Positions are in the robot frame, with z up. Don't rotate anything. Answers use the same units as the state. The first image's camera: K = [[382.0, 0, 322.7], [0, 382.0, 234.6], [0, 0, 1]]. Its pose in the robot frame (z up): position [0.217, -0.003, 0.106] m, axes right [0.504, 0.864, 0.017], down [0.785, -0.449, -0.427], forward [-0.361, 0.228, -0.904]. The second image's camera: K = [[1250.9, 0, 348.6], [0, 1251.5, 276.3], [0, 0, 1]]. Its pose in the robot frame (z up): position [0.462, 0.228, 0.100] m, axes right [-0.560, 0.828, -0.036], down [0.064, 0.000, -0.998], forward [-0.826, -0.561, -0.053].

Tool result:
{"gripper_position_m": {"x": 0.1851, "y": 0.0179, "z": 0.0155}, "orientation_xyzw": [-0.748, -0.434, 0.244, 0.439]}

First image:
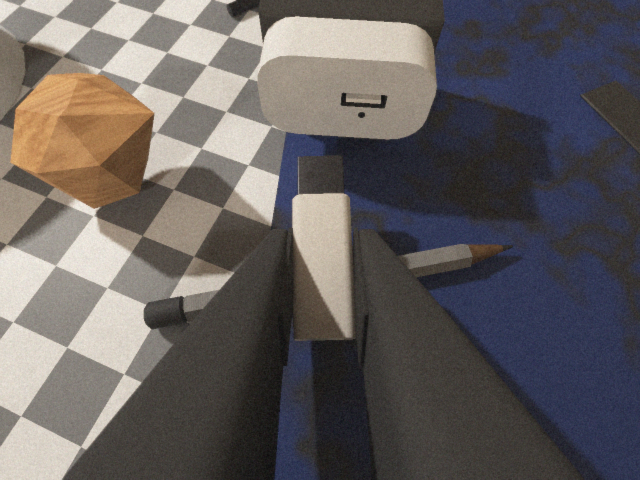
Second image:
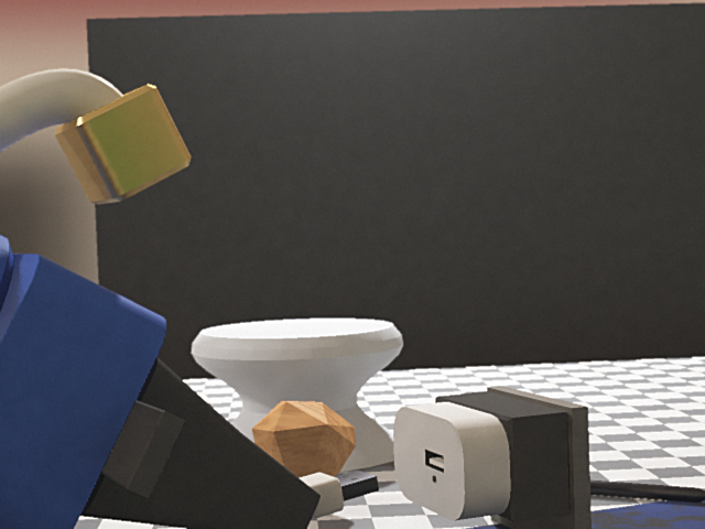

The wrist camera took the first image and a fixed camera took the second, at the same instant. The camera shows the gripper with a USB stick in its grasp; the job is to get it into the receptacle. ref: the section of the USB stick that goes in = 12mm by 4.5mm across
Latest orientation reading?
[-0.748, -0.434, 0.244, 0.439]

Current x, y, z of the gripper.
{"x": 0.1851, "y": 0.0179, "z": 0.0155}

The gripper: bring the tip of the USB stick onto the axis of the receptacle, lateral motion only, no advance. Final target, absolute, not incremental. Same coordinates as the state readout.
{"x": 0.1911, "y": 0.0268, "z": 0.0213}

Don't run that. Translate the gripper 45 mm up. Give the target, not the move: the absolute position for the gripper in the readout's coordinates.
{"x": 0.1851, "y": 0.0179, "z": 0.0605}
